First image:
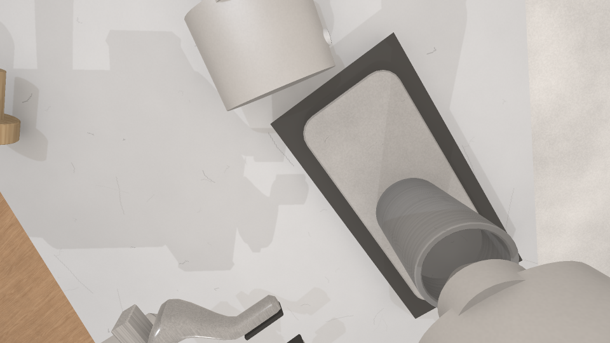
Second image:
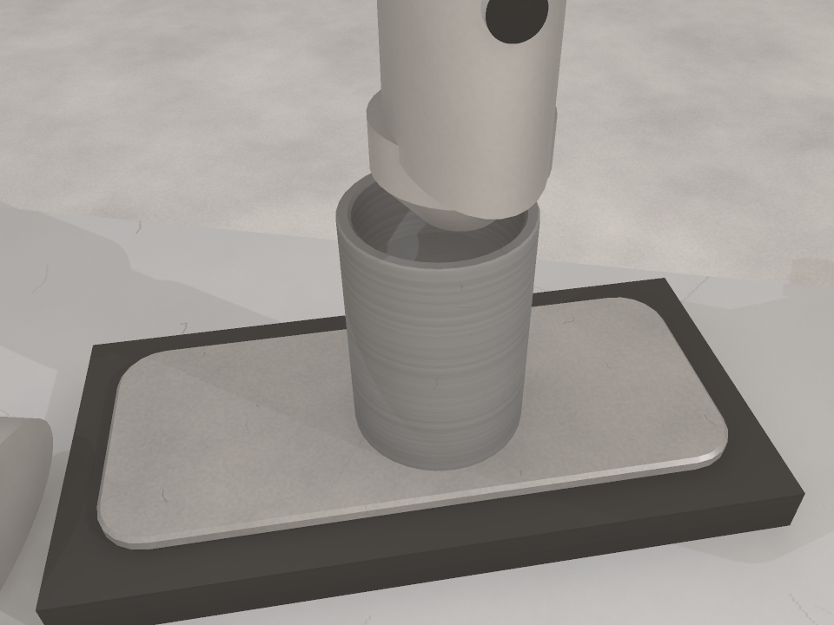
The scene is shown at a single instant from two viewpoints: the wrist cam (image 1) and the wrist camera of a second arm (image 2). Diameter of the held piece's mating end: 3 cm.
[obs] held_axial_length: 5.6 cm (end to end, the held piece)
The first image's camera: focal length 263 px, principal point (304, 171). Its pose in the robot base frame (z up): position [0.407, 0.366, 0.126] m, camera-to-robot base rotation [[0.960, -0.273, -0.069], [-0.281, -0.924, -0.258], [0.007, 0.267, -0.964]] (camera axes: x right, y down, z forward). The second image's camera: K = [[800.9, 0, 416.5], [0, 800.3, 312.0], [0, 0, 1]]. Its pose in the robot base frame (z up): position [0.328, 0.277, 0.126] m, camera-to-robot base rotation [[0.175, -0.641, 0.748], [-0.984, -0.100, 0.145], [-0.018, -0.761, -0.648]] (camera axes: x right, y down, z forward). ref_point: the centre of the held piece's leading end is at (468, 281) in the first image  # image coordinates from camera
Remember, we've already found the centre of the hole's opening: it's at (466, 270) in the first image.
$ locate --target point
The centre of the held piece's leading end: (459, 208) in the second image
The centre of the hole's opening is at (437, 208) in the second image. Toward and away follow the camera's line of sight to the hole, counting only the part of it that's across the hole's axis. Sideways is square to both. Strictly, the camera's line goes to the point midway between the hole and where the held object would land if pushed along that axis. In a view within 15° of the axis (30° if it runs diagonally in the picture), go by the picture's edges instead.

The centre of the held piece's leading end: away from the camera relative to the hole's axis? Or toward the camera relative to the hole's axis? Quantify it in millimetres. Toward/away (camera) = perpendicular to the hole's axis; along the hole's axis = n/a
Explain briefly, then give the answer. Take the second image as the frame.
The second image: tip at (459, 208), hole at (437, 208)
The first image: tip at (468, 281), hole at (466, 270)
Let g be the gap along the axis, d the offset away from the second image's camera, and s the offset to the right in the second image
s ≈ 3.7 mm
In the second image it looks 0.0 mm out along the axis: 0.84 g + 0.54 d - 0.01 s = 0.0
In the first image it looks -2.3 mm across the axis (right is positive): 0.94 d - 0.35 s = -2.3
Solving: g = 0.7 mm, d = -1.1 mm
=> toward, 1.1 mm
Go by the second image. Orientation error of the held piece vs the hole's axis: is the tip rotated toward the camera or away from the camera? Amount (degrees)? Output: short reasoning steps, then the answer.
If it were straight, the held piece would be seen about 57° from end-on
It's seen about 57° from end-on
Its rear end leans 57 - 57 = 0°
=> 0 degrees
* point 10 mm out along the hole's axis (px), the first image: (486, 290)
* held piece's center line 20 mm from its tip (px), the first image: (512, 331)
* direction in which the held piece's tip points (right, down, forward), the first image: [-0.01, -0.27, 0.96]
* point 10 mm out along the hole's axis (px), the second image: (437, 157)
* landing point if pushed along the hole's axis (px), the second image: (459, 212)
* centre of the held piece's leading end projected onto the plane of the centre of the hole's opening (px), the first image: (466, 279)
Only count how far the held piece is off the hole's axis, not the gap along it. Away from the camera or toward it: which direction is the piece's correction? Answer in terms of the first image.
Toward the camera.
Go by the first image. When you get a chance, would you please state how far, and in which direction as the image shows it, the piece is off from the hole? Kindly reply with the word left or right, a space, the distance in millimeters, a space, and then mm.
left 2.3 mm
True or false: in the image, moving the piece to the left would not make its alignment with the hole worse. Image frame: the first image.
False
